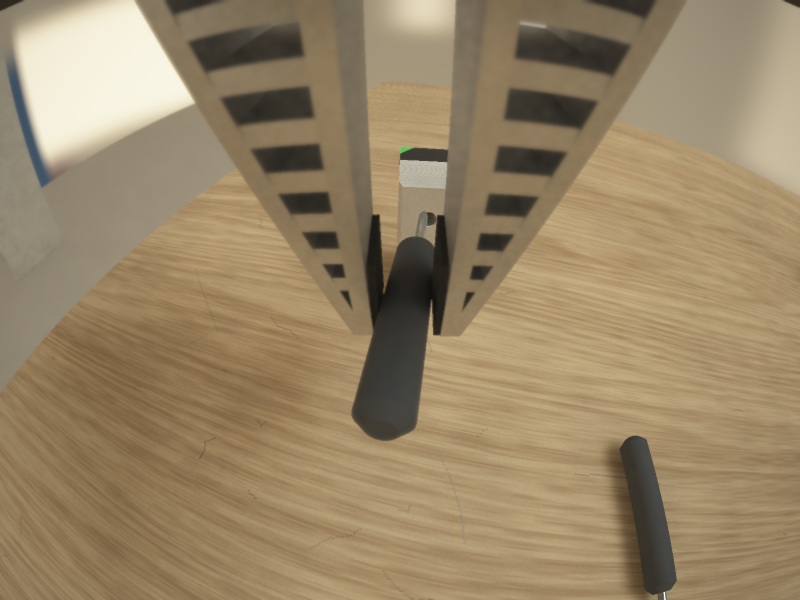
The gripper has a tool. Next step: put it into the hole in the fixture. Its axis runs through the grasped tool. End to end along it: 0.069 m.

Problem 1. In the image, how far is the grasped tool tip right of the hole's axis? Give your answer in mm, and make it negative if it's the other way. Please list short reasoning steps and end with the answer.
Tip at [424, 210], hole at [428, 219]
Gap along the axis ≈ 8.4 mm
Pushed straight in, it lands at [423, 197]
Its miss has a component of 3.0 px left
Scale that way ≈ 3.38 px/mm
Offset = 3.0 / 3.38 = 0.9 mm
=> -0.9
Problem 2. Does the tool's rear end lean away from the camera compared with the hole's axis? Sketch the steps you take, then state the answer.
If it were straight, the tool would be seen about 29° from end-on
It's seen about 24° from end-on
Its rear end leans 29 - 24 = 5° towards the camera, so its tip points away from the camera
=> no
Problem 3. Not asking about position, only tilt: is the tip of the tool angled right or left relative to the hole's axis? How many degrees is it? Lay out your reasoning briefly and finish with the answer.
Tip at [424, 210]
50 mm back along its center line: [400, 334]
If it were straight, that would be at [434, 355]
The difference has a component of 31.3 px left
At about 6.0 px/mm, that's 31.3 / 6.0 = 5.2 mm
Its rear end leans asin(5.2 / 50) = 6° that way, so its tip points right
=> right, 6 degrees
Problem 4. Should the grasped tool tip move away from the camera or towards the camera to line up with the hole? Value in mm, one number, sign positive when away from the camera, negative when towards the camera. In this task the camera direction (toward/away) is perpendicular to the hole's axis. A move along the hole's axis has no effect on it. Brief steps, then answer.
Tip at [424, 210], hole at [428, 219]
Gap along the axis ≈ 8.4 mm
Pushed straight in, it lands at [423, 197]
Its miss has a component of 22.7 px towards the camera
Scale that way ≈ 2.94 px/mm
Offset = 22.7 / 2.94 = 7.7 mm
=> 7.7
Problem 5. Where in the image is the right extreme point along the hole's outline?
[436, 219]
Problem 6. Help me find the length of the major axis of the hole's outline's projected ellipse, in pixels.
16 px
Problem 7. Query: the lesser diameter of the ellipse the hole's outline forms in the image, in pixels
14 px
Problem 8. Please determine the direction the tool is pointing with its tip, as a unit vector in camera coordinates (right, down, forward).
[0.13, -0.60, 0.79]
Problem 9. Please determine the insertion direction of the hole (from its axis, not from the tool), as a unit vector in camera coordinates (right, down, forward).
[0.02, -0.67, 0.74]
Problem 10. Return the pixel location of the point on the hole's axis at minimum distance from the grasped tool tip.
[429, 234]
